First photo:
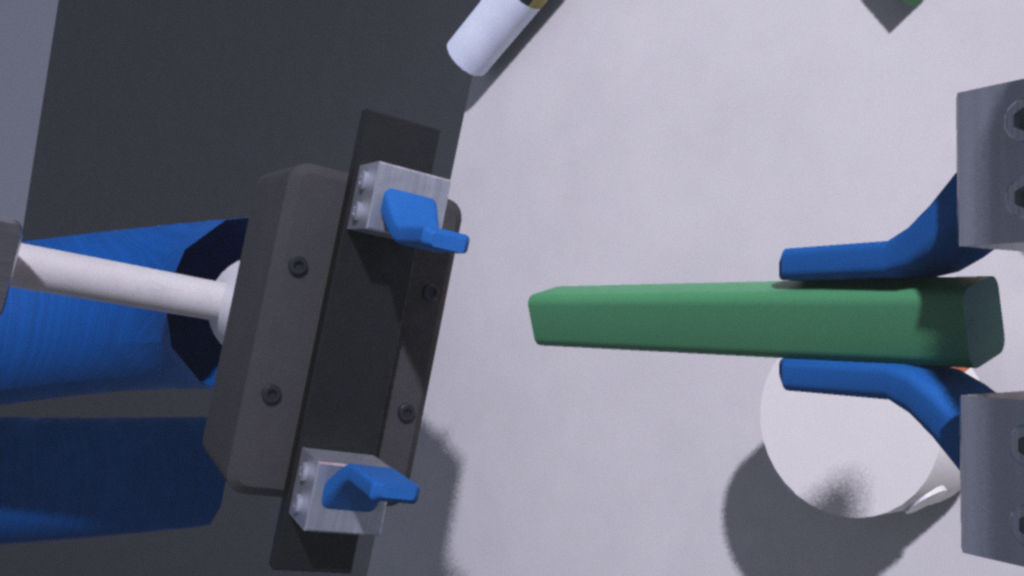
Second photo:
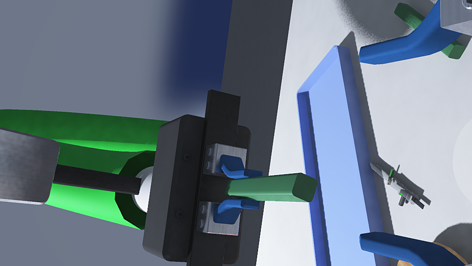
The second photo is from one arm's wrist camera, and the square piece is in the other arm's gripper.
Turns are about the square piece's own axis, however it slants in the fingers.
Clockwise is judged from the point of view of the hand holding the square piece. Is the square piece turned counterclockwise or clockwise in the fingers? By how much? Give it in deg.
counterclockwise, 15°
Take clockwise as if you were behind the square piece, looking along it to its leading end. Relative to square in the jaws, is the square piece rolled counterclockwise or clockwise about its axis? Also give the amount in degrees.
counterclockwise, 15°
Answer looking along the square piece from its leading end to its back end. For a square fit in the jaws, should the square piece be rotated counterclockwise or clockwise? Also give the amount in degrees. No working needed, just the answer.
counterclockwise, 15°
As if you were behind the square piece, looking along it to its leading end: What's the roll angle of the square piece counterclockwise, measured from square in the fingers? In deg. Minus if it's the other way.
+15
